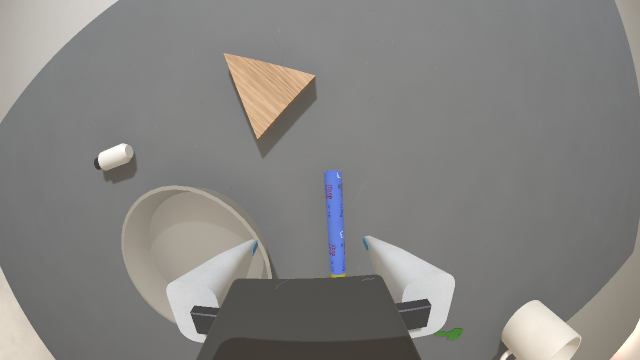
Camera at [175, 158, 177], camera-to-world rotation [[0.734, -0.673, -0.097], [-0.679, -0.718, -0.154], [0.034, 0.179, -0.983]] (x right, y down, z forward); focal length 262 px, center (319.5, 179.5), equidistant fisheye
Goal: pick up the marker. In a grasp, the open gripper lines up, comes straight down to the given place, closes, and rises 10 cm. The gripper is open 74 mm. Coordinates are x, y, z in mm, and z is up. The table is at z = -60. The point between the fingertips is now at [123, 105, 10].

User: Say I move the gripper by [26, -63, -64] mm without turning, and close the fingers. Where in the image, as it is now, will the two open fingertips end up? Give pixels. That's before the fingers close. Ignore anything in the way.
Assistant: [336, 242] and [409, 237]

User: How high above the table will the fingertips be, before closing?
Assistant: 6 mm

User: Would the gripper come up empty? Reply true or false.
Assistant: true

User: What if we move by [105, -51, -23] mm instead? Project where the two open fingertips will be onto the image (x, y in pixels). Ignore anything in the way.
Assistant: [406, 188] and [481, 184]

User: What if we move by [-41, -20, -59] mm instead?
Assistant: [256, 257] and [332, 255]
